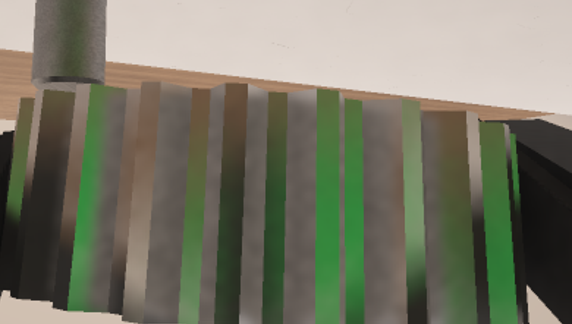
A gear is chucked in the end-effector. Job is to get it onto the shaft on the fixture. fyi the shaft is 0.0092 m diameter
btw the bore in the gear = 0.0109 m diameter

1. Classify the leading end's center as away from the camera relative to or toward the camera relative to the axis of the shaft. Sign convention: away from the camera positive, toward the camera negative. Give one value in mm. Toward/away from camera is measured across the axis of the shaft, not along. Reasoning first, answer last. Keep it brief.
Leading end at (253, 127), shaft at (67, 88)
Gap along the axis ≈ 5.8 mm
Pushed straight on, it lands at (251, 75)
Its miss has a component of 13.5 px toward the camera
Scale that way ≈ 1.63 px/mm
Offset = 13.5 / 1.63 = 8.3 mm
Final answer: -8.3
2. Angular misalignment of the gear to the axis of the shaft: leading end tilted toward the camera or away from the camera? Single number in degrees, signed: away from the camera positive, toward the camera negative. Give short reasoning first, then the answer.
If it were straight, the gear would be seen about 82° from end-on
It's seen about 83° from end-on
Its rear end leans 83 - 82 = 1° away from the camera, so its leading end points toward the camera
Final answer: -1
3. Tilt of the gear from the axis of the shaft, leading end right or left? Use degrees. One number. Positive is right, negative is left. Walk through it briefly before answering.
Leading end at (253, 127)
10 mm back along its center line: (250, 221)
If it were straight, that would be at (257, 221)
The difference has a component of 6.9 px left
At about 9.35 px/mm, that's 6.9 / 9.35 = 0.7 mm
Its rear end leans asin(0.7 / 10) = 4° that way, so its leading end points right
Final answer: 4
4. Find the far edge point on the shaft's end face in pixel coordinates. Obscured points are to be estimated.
(71, 93)
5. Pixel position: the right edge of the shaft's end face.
(99, 88)
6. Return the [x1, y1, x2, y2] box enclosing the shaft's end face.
[35, 81, 99, 93]
